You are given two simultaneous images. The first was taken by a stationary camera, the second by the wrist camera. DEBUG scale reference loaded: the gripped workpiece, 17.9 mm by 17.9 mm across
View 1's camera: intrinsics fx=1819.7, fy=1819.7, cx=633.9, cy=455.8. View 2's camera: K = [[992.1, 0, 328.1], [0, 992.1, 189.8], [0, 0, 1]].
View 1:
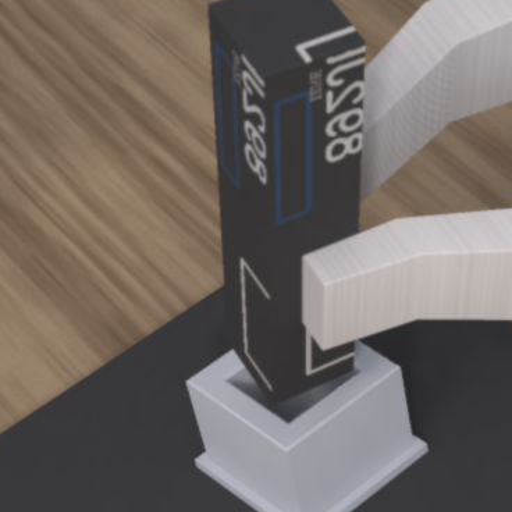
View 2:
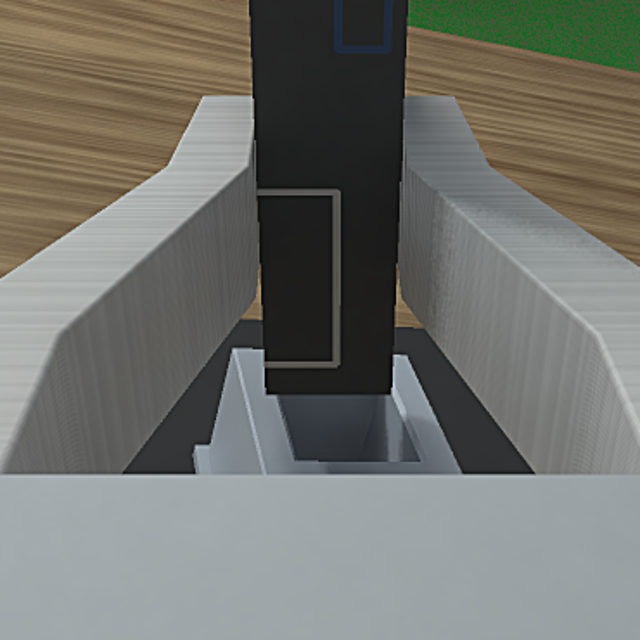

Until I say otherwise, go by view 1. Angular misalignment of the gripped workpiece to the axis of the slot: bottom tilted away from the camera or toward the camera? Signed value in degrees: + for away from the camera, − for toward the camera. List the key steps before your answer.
If it were straight, the gripped workpiece would be seen about 48° from end-on
It's seen about 37° from end-on
Its tail end leans 48 - 37 = 11° toward the camera, so its bottom points away from the camera
=> +11
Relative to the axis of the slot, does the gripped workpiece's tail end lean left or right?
right
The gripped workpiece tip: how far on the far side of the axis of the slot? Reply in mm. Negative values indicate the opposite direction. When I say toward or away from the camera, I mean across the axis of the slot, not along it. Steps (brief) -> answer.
View 1: bottom at (290, 356), slot at (293, 372)
View 2: bottom at (328, 355), slot at (345, 412)
Let g be the gap along the axis, d the offset away from view 1's camera, and s the offset to the right in view 1
s ≈ 0.3 mm
In view 1 it looks 3.2 mm out along the axis: 0.74 g + 0.68 d = 3.2
In view 2 it looks -4.9 mm across the axis (right is positive): 0.99 d - 0.12 s = -4.9
Solving: g = 8.8 mm, d = -4.9 mm
=> -4.9
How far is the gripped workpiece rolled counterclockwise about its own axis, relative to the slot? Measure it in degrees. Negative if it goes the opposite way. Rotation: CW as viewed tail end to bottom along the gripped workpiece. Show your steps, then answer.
Across its bottom, its midline runs from (249, 374) to (330, 339)
Matched to the slot, that would run from (255, 381) to (324, 332)
So it's rolled about 13° clockwise
=> -13
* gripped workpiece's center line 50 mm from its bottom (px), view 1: (288, 182)
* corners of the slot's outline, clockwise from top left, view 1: (225, 377), (297, 327), (360, 368), (288, 420)
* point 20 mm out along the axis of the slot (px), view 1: (275, 298)
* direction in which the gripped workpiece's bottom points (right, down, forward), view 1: [-0.15, 0.56, 0.82]
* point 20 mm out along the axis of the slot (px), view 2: (378, 305)
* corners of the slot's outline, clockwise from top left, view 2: (273, 370), (385, 374), (422, 458), (298, 457)
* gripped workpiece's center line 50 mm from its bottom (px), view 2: (328, 40)
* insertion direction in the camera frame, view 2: [-0.23, 0.87, 0.44]
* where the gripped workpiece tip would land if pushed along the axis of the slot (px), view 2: (315, 401)
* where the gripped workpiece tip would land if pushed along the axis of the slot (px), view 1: (298, 388)
